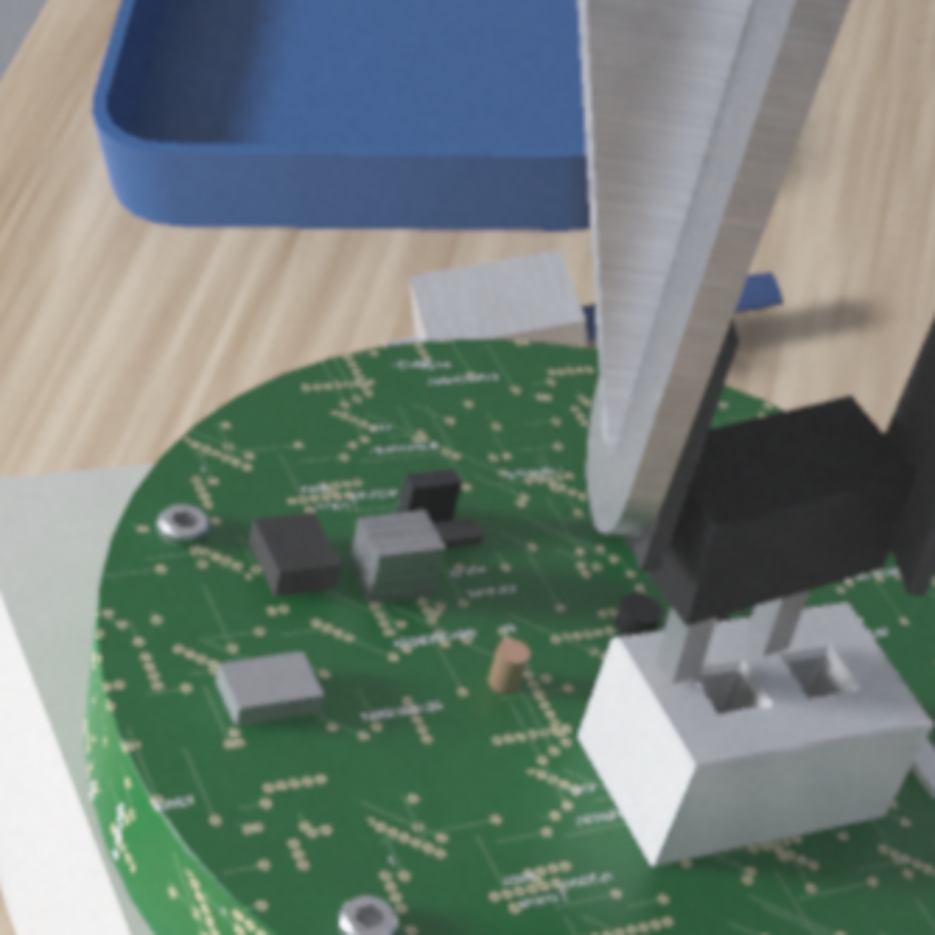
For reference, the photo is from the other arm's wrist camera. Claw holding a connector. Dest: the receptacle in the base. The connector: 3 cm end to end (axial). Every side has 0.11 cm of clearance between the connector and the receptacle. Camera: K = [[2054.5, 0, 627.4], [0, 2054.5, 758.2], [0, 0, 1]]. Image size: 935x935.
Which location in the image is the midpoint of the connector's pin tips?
(723, 655)
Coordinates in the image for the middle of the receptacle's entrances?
(775, 679)
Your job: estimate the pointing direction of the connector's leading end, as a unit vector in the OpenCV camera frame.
[-0.18, 0.63, 0.75]
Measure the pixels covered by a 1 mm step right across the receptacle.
8.9
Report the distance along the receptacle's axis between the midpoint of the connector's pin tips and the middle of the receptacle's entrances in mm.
1.3 mm
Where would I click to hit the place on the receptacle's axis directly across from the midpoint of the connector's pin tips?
(779, 671)
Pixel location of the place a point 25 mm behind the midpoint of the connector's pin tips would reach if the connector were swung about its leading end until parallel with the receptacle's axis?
(793, 485)
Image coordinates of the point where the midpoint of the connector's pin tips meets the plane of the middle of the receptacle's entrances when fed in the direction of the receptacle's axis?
(719, 663)
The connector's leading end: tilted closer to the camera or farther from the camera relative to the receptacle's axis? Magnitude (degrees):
farther, 5°
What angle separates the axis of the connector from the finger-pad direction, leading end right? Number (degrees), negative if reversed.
5
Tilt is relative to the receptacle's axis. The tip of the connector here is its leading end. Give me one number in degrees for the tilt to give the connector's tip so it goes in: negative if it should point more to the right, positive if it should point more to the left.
+3°
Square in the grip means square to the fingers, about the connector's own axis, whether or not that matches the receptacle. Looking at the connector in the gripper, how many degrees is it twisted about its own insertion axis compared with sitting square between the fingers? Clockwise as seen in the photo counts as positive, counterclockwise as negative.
-22°
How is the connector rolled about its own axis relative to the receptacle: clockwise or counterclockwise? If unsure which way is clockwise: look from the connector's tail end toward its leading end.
counterclockwise
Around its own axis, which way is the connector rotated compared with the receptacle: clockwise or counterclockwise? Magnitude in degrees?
counterclockwise, 4°
